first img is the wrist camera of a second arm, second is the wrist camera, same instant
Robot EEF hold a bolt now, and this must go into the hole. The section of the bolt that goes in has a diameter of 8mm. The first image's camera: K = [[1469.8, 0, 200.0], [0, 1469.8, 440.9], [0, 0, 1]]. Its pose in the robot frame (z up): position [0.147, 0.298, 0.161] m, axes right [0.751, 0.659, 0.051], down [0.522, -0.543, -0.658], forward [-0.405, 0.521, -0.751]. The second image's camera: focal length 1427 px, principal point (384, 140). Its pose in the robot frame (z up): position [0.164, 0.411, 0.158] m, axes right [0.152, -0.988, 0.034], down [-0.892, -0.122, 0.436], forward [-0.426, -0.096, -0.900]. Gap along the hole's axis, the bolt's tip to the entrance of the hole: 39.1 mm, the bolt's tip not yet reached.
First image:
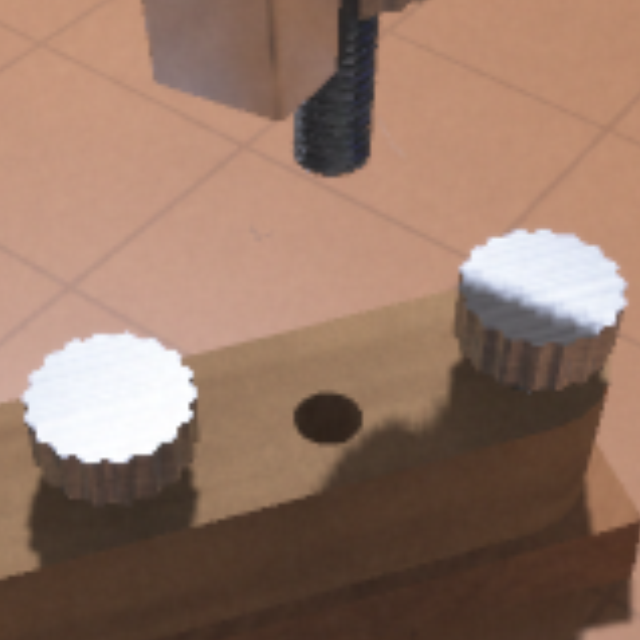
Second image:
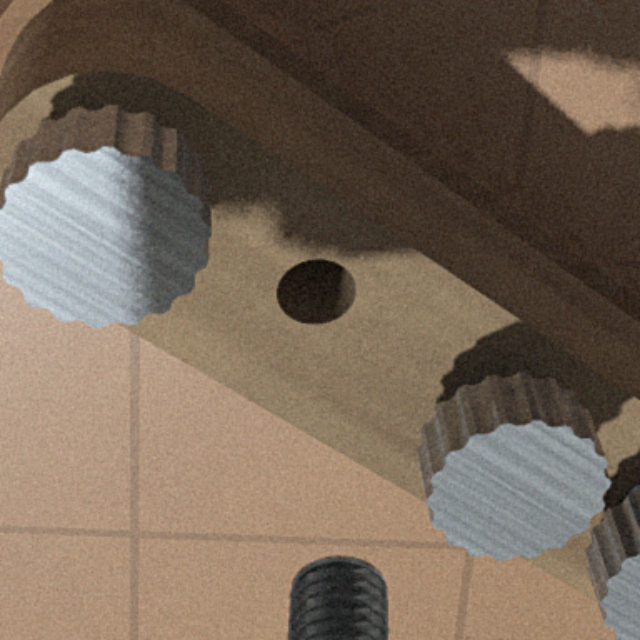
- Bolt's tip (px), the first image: (331, 156)
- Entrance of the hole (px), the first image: (328, 418)
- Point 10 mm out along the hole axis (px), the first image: (329, 362)
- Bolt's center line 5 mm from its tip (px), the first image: (333, 112)
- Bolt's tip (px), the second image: (339, 586)
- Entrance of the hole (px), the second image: (316, 292)
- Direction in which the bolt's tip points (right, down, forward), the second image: [-0.02, -0.52, 0.85]
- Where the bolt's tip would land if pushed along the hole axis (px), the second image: (307, 301)
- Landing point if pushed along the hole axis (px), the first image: (324, 410)
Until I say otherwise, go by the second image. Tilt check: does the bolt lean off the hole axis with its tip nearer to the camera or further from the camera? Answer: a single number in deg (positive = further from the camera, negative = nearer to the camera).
-2
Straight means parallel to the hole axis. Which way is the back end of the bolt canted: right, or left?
It's canted left.
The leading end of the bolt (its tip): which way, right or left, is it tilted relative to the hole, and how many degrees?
Right, 5°
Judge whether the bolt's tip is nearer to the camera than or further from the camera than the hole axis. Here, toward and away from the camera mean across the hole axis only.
Further
